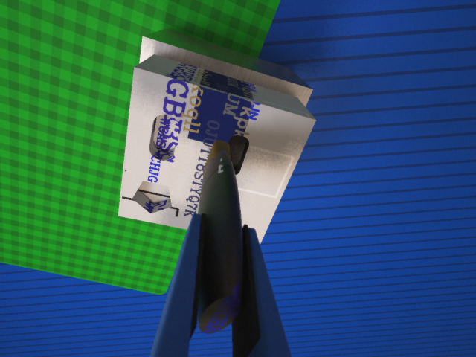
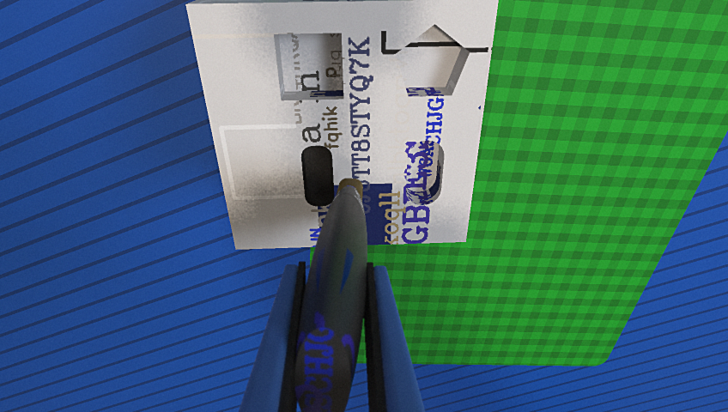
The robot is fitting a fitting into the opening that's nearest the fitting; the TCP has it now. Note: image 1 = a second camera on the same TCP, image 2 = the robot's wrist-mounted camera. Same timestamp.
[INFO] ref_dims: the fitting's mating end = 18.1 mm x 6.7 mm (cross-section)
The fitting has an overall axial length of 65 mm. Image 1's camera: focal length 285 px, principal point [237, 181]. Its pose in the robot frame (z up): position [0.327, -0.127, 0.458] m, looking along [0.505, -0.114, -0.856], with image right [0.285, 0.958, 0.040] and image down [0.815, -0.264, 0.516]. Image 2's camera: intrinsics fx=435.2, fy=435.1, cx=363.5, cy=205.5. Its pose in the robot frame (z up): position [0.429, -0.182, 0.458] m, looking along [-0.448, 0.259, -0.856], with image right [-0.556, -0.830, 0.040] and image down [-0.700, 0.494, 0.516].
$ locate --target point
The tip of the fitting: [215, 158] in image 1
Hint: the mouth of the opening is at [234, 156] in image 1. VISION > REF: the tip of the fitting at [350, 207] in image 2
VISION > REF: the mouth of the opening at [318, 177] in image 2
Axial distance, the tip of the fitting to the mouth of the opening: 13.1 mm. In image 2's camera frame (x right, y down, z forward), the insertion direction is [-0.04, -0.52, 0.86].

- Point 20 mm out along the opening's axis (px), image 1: [236, 178]
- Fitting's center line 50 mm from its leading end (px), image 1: [217, 263]
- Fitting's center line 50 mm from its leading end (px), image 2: [332, 319]
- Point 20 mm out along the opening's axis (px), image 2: [314, 211]
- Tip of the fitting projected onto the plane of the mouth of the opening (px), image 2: [349, 185]
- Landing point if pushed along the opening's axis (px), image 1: [216, 145]
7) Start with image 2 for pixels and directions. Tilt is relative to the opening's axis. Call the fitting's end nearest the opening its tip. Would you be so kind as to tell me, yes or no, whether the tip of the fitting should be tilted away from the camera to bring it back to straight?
No
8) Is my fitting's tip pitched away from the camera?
Yes.
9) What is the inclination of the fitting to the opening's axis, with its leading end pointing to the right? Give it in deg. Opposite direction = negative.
4.7
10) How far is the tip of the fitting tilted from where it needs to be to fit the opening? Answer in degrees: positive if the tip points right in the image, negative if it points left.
+4.7°
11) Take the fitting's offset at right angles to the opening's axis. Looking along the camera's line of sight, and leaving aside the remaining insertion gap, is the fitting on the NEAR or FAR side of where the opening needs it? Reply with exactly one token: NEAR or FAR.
FAR
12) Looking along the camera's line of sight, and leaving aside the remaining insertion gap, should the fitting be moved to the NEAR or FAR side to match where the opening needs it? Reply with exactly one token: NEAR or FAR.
NEAR
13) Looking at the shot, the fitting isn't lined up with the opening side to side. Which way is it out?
Right
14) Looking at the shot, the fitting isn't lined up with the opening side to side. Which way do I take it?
Left
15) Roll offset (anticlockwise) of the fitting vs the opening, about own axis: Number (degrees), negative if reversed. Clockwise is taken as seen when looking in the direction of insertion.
-3.6
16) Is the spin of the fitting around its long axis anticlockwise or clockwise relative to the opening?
Clockwise
